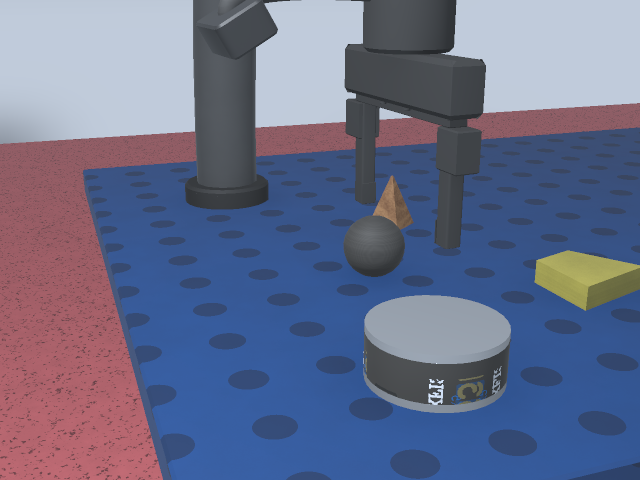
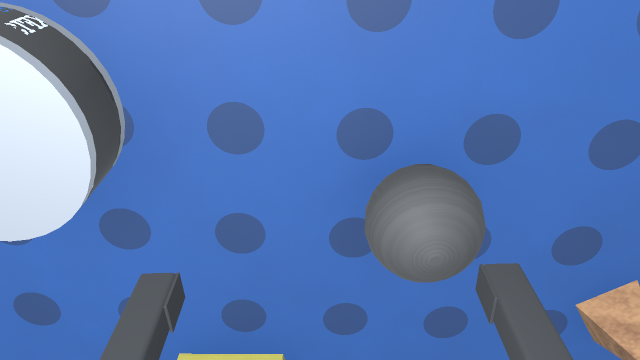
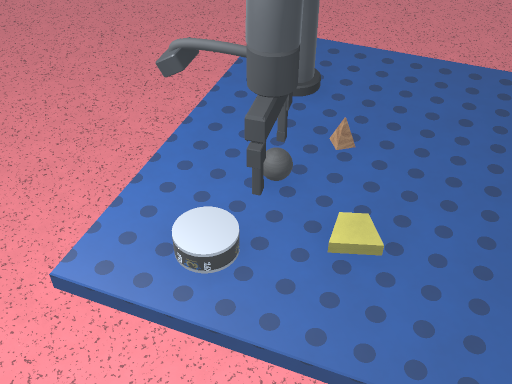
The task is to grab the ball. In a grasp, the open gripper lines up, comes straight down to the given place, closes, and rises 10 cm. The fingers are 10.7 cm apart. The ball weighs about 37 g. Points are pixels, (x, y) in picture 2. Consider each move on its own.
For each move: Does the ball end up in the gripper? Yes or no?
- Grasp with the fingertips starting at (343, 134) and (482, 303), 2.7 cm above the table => Yes
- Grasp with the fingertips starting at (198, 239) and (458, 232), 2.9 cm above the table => No
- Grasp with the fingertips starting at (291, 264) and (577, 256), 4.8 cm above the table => No
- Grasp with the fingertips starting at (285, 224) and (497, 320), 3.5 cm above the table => No
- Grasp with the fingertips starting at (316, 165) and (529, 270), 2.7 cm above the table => Yes
